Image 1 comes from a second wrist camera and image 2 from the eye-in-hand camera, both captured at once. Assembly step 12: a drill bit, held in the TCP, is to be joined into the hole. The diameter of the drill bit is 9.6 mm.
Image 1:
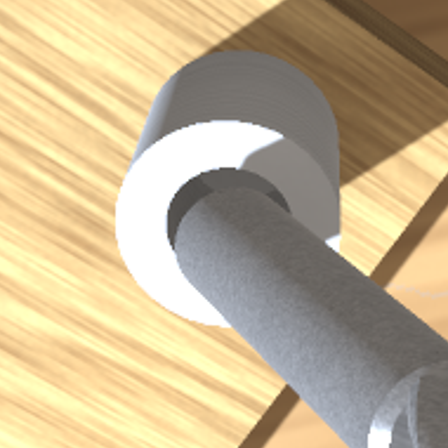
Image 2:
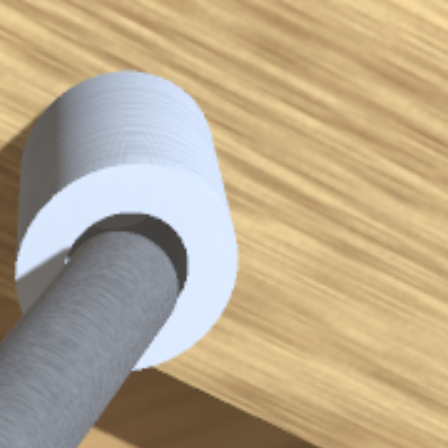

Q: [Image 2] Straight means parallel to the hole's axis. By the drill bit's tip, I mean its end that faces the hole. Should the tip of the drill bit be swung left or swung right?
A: It should be swung left.
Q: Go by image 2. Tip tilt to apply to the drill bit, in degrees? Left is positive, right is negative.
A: +20.7°
